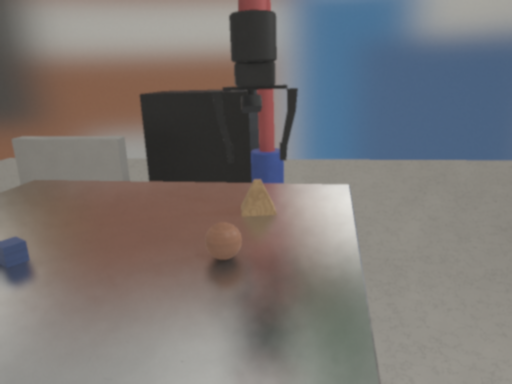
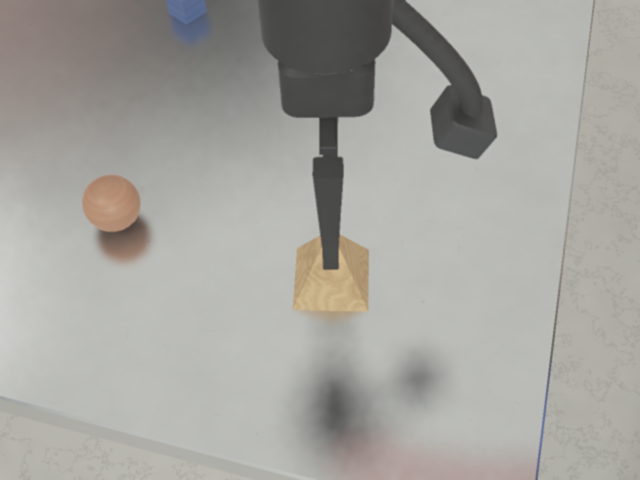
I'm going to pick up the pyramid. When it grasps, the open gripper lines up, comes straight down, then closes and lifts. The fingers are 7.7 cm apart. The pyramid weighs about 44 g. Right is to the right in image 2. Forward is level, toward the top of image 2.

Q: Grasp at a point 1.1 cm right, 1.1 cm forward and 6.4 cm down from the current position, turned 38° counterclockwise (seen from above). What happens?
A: It slips out as the fingers close.
